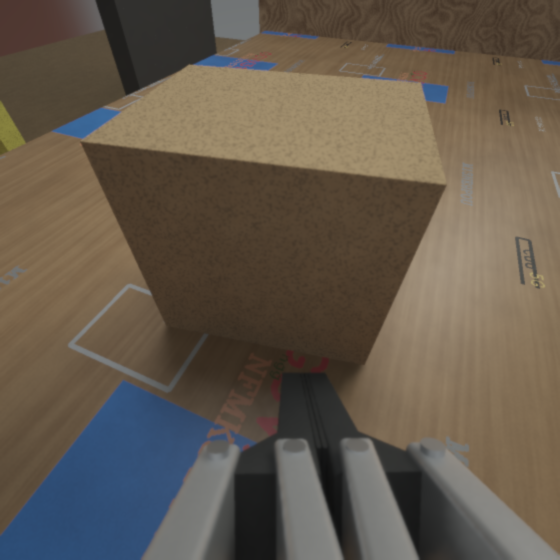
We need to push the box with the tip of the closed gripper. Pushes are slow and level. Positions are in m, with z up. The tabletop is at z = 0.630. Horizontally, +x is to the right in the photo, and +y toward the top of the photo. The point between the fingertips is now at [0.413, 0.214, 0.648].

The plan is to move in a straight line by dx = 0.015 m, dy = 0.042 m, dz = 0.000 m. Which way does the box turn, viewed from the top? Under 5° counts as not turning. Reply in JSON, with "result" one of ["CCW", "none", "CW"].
{"result": "CCW"}

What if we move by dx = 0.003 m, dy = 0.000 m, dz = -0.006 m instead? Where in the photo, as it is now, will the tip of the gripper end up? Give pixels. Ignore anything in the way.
[310, 405]

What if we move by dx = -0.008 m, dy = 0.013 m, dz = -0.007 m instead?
[280, 372]
